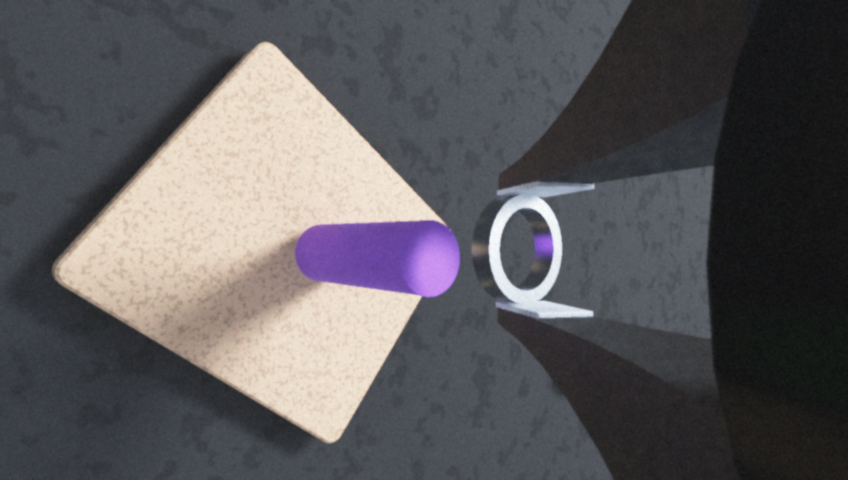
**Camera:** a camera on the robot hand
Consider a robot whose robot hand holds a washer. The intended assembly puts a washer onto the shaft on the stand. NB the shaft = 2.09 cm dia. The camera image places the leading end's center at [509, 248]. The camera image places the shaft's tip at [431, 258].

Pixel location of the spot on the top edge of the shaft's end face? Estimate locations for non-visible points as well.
[432, 220]
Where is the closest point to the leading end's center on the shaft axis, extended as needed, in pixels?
[464, 260]
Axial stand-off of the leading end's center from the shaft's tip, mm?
13 mm
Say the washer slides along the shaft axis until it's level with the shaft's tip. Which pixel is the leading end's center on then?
[474, 247]
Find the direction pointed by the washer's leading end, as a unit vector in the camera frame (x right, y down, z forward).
[-0.63, 0.00, 0.78]
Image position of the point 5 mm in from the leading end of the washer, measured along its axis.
[523, 249]
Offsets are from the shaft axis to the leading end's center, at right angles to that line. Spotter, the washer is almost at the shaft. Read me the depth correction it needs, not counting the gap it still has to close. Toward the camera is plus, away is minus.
+16 mm
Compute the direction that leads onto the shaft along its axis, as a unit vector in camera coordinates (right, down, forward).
[-0.62, 0.00, 0.78]
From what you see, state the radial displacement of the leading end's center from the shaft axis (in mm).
16
